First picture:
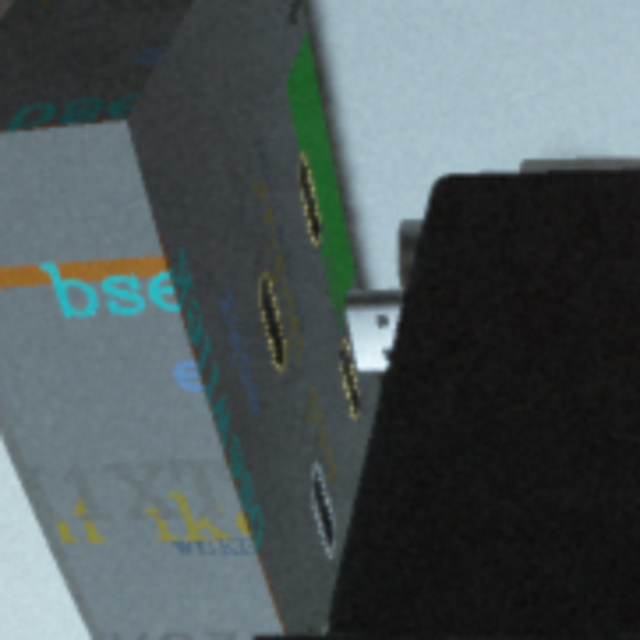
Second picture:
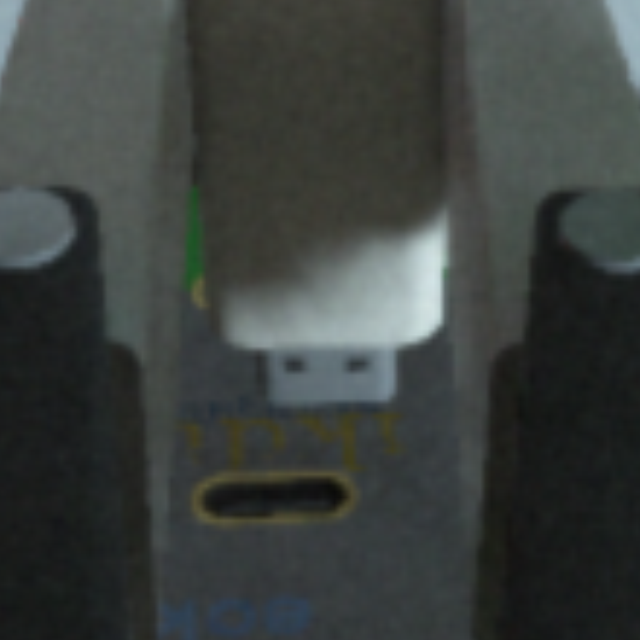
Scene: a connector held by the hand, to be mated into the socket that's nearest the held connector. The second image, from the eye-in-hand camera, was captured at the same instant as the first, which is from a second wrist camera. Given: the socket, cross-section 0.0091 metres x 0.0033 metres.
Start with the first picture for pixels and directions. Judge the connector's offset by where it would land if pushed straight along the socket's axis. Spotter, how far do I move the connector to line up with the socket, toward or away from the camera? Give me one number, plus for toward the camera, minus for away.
+4 mm
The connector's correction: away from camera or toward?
Toward the camera.
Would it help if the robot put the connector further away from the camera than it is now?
No
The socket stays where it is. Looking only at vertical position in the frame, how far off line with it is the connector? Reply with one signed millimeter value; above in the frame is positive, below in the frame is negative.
-1 mm
